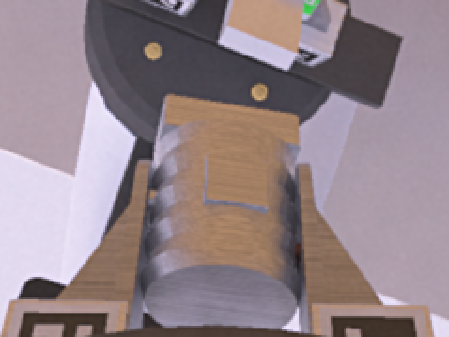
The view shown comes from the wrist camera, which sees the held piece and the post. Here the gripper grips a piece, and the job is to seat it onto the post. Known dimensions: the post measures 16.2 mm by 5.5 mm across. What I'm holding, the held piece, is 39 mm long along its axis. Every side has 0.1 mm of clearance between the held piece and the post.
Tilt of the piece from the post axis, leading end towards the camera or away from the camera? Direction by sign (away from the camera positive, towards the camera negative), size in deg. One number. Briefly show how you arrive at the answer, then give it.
Leading end at [225, 131]
30 mm back along its center line: [222, 258]
If it were straight, that would be at [197, 264]
The difference has a component of 8.7 px towards the camera
At about 3.28 px/mm, that's 8.7 / 3.28 = 2.7 mm
Its back end leans asin(2.7 / 30) = 5° that way, so its leading end points away from the camera
So: 5
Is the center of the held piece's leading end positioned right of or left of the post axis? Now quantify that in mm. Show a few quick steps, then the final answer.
Leading end at [225, 131], post at [257, 48]
Gap along the axis ≈ 24.0 mm
Pushed straight on, it lands at [243, 48]
Its miss has a component of 14.3 px left
Scale that way ≈ 4.7 px/mm
Offset = 14.3 / 4.7 = 3.0 mm
So: 3.0 mm left
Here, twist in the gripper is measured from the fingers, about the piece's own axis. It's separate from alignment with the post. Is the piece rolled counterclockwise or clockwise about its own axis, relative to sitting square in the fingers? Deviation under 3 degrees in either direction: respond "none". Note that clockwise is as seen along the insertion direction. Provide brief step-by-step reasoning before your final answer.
Across its leading end, its midline runs from [160, 121] to [289, 141]
Square in the fingers, that would run from [159, 130] to [291, 133]
So it's rolled about 11° clockwise
So: Clockwise
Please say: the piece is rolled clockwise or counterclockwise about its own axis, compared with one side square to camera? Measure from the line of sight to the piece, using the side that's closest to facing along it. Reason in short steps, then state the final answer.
Across its leading end, its midline runs from [160, 121] to [289, 141]
Square to the camera, that would run from [159, 130] to [291, 133]
So it's rolled about 10° clockwise
So: Clockwise
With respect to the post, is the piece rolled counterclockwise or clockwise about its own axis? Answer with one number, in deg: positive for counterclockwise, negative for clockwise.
10
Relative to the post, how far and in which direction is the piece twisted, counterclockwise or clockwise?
It's twisted 10° counterclockwise.
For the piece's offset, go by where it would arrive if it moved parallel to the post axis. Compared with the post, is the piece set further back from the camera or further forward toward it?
Further back
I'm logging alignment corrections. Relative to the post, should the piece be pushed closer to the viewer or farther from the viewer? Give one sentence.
It should be pushed closer to the viewer.
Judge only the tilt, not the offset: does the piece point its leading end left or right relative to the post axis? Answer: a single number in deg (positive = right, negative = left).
-7
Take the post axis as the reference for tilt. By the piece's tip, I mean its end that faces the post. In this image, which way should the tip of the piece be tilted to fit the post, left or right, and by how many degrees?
Right, 7 degrees
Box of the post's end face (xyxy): [218, 26, 297, 70]
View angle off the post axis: 43 degrees
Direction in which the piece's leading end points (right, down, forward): [0.00, -0.66, 0.75]
